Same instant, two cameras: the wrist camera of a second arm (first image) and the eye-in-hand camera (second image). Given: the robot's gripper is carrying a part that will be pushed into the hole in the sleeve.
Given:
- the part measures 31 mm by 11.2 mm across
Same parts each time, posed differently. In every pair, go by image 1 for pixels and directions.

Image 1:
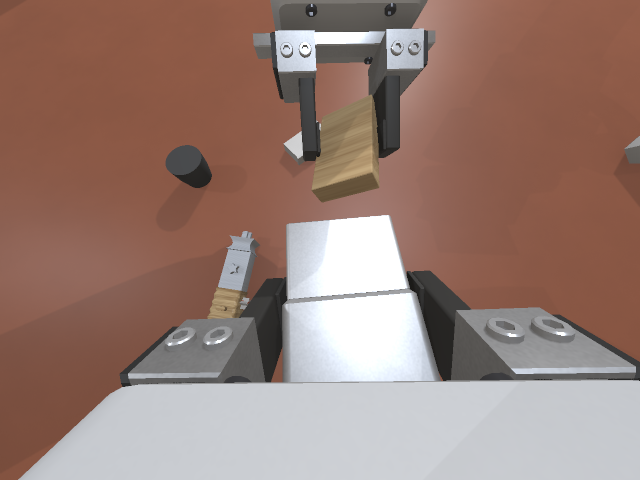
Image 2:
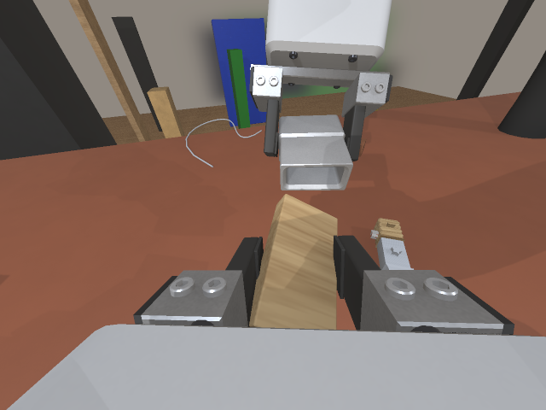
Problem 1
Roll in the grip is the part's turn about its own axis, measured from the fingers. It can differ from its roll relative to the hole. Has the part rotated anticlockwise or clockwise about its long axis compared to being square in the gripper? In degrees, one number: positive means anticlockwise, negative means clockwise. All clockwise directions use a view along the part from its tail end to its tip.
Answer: -30.2

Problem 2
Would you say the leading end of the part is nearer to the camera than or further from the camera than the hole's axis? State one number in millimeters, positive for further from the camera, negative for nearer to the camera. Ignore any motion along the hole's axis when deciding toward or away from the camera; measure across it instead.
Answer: +2

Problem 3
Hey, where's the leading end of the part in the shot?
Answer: (344, 189)

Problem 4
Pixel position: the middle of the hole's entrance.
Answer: (337, 232)

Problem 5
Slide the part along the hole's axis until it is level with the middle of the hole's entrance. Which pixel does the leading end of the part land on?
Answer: (351, 232)

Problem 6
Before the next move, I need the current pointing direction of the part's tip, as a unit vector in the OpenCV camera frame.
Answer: [-0.10, 0.89, -0.45]

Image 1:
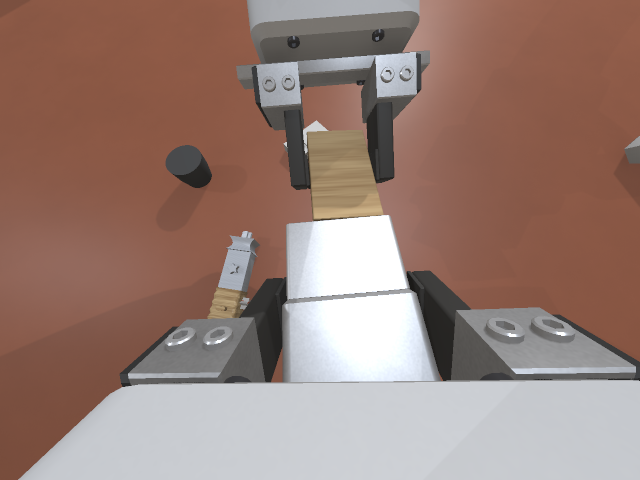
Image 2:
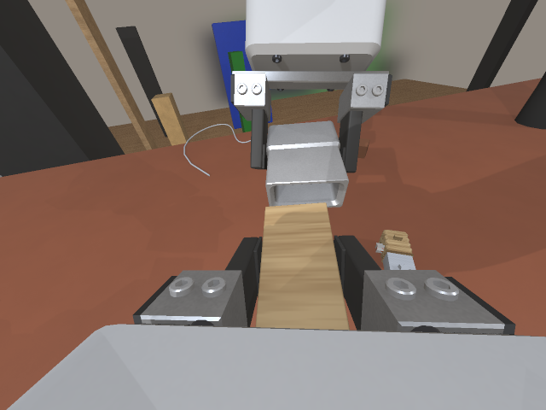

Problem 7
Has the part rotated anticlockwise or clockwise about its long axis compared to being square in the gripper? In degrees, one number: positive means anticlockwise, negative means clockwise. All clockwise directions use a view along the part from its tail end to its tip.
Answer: +3.1

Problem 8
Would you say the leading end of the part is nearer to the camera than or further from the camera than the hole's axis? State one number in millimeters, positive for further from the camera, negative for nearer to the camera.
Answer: +5

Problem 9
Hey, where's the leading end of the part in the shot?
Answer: (347, 224)

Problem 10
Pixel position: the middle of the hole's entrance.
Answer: (337, 232)

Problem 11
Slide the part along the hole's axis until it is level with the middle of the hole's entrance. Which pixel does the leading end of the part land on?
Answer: (349, 235)

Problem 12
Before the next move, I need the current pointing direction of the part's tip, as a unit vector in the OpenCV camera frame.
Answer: [0.08, 0.89, -0.46]

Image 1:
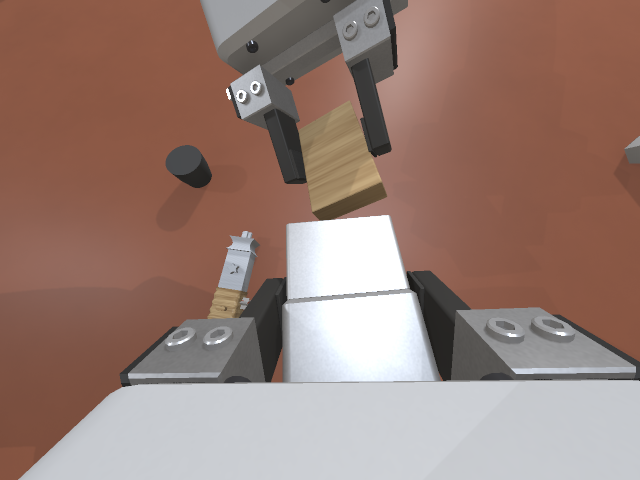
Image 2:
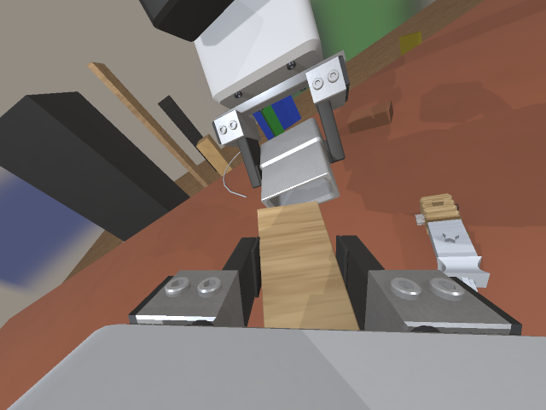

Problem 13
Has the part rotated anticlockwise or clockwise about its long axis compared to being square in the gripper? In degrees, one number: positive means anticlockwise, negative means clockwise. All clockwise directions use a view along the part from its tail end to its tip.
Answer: 0.0

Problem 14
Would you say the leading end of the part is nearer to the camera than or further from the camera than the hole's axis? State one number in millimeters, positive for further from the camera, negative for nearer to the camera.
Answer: -4

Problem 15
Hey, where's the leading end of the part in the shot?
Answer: (349, 204)

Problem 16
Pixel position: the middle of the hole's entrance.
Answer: (337, 232)

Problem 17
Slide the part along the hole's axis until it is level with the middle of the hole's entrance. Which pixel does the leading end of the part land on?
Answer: (352, 224)

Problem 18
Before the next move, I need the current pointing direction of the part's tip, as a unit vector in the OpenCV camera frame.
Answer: [0.15, 0.86, -0.49]

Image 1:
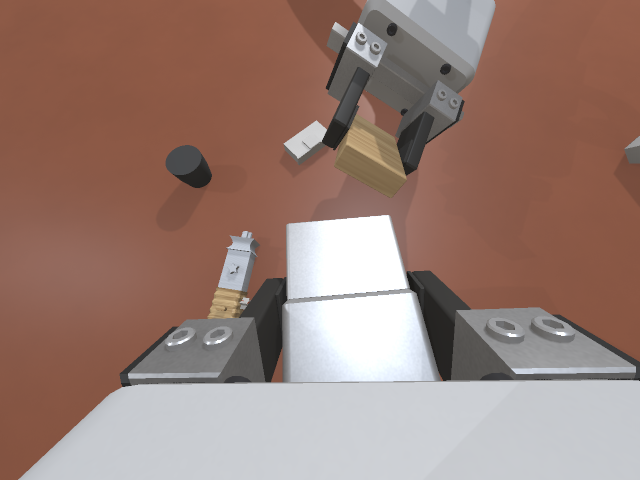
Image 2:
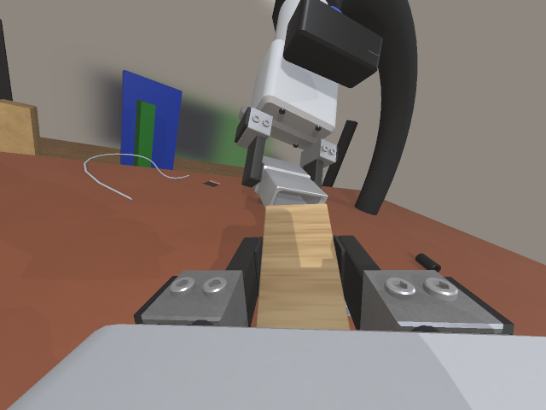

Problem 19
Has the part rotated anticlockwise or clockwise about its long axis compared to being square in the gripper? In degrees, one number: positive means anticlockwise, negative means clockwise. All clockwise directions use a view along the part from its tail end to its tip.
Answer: 0.0

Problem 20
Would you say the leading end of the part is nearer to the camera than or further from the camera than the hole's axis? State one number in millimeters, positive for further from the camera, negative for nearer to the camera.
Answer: -5

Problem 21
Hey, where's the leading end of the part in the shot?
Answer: (370, 173)

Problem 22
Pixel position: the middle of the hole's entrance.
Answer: (337, 232)

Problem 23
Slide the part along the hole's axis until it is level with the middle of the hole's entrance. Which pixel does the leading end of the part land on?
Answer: (381, 217)

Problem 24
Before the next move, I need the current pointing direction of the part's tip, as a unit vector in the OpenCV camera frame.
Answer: [-0.15, 0.66, -0.74]

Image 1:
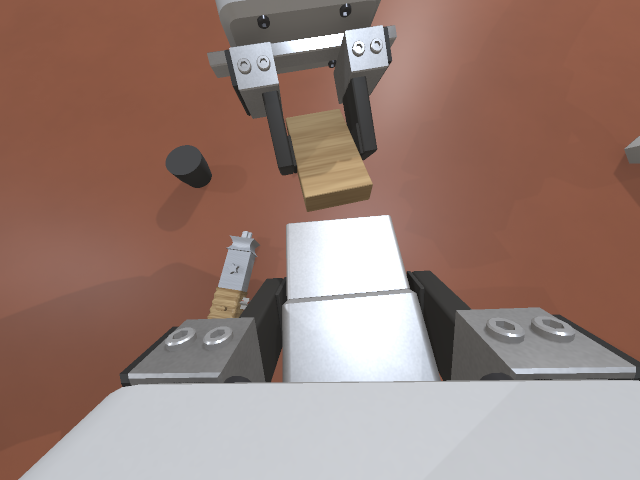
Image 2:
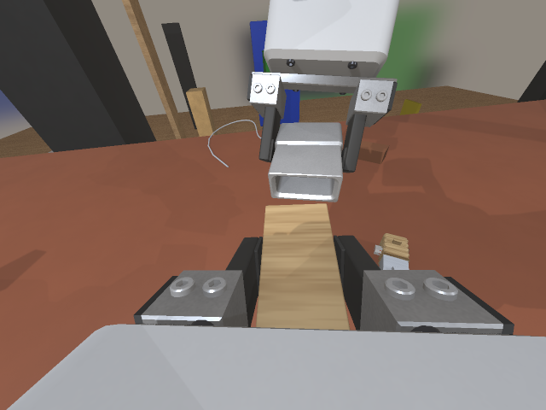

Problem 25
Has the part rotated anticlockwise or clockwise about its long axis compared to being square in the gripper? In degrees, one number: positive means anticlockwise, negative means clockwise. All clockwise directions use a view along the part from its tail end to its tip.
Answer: 0.0

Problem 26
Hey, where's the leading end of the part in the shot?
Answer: (338, 198)

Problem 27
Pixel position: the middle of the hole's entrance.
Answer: (337, 232)

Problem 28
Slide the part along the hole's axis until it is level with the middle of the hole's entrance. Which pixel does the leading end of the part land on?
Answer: (343, 231)

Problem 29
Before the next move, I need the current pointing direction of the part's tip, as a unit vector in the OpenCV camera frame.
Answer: [0.22, 0.86, -0.46]
